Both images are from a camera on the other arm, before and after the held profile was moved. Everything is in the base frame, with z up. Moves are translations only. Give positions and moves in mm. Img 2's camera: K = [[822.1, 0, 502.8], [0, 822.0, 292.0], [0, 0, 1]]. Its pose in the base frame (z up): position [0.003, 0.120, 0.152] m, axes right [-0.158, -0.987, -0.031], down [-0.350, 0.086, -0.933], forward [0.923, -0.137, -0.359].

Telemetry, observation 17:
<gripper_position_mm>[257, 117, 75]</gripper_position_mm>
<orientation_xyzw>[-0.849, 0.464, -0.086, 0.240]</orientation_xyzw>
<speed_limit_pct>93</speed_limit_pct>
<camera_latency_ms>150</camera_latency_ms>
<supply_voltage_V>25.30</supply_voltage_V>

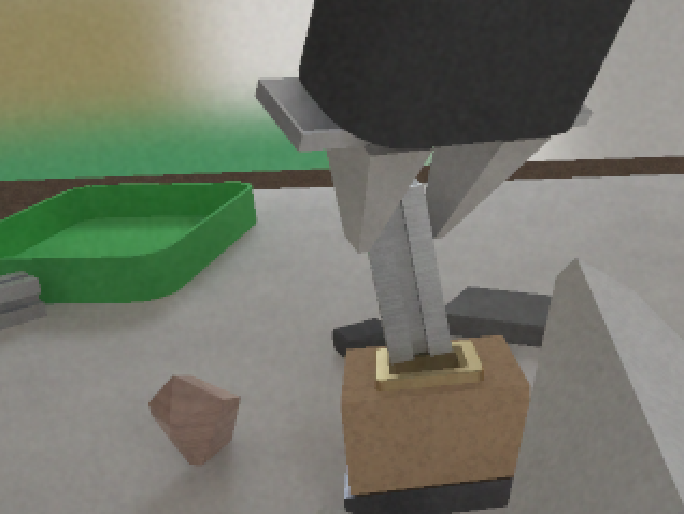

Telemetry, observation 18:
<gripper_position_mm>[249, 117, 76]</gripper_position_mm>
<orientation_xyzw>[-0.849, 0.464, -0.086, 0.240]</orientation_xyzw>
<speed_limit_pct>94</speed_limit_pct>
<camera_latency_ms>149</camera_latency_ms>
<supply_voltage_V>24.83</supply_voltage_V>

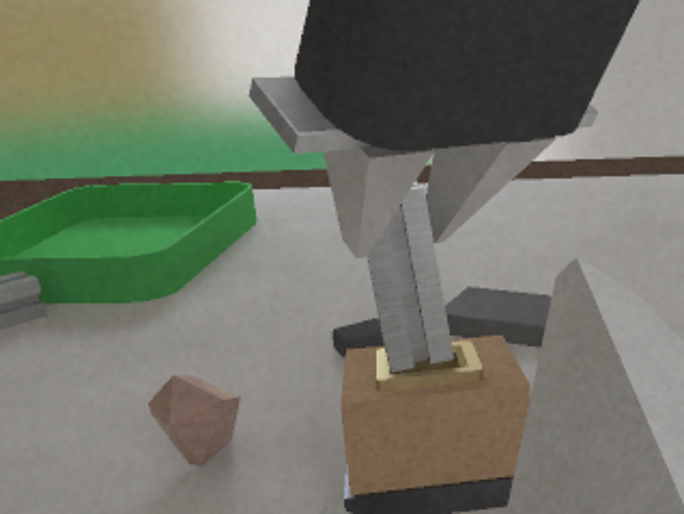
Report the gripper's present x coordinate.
249 mm
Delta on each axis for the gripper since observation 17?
[-8, 0, 1]
